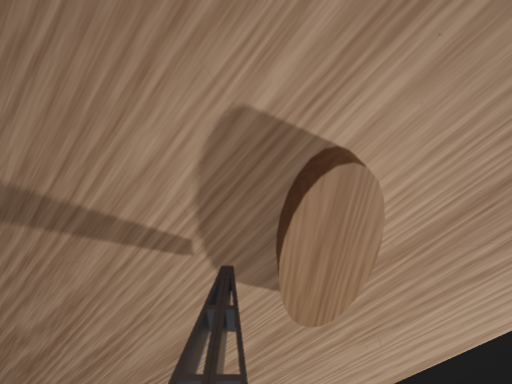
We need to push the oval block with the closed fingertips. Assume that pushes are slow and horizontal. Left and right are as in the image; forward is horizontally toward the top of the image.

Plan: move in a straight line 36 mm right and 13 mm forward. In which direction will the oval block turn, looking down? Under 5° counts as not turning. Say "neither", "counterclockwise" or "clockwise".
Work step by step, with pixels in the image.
The push goes from (228, 273) to (301, 253).
In the image, it goes mostly right.
The center of mass is at (322, 246).
The push's line passes through the center of mass.
Pushing right, through the center of mass, slides it with almost no turn.
Answer: neither

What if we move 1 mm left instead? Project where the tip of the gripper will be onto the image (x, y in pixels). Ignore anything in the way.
(226, 273)
